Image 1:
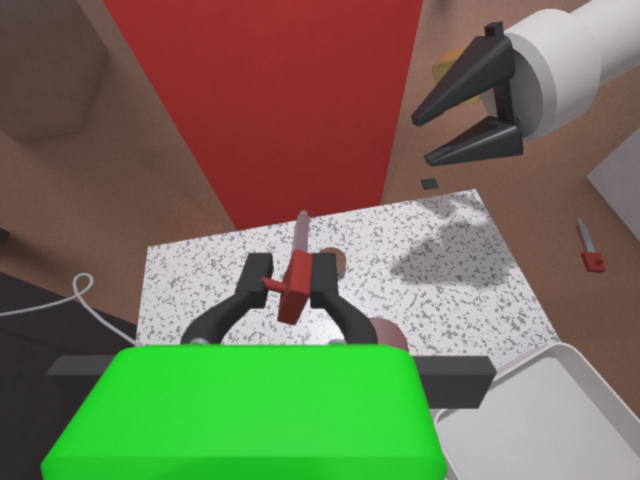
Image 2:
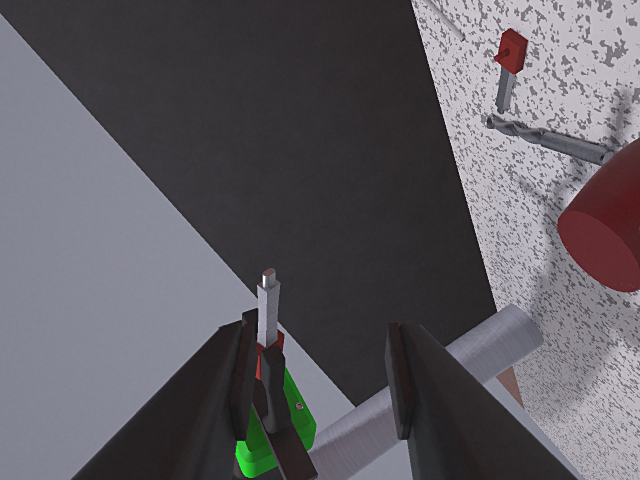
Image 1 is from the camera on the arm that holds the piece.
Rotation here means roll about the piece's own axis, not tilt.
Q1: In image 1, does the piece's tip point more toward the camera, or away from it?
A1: Away
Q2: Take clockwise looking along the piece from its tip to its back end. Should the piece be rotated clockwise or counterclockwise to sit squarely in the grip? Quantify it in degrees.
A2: Clockwise, 20.7°
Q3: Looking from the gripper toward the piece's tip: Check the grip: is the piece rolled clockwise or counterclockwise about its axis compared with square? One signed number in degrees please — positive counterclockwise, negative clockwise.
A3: -20.7
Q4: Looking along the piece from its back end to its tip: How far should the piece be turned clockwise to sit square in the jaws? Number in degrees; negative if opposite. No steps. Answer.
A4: -20.7
